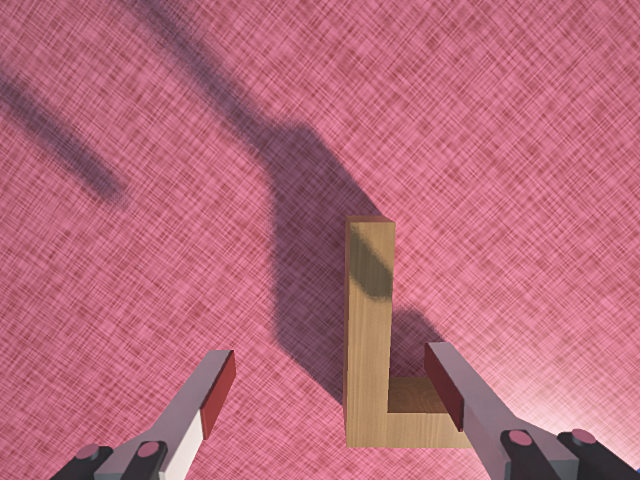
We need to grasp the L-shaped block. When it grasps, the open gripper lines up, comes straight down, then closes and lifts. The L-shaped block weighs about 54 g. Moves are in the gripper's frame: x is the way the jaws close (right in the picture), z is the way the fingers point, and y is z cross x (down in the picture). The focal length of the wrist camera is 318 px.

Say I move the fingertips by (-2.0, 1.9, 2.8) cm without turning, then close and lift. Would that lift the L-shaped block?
No

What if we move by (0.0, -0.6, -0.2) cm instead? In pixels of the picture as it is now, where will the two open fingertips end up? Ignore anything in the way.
(233, 352) and (425, 345)

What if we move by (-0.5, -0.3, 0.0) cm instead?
(223, 355) and (412, 349)

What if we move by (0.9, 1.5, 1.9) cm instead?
(268, 366) and (429, 361)
